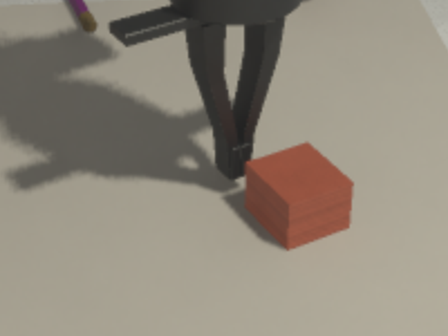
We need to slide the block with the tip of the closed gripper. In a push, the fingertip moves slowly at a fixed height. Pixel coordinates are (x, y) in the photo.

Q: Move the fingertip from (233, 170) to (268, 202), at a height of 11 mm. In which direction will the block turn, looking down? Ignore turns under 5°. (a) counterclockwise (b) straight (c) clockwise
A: a
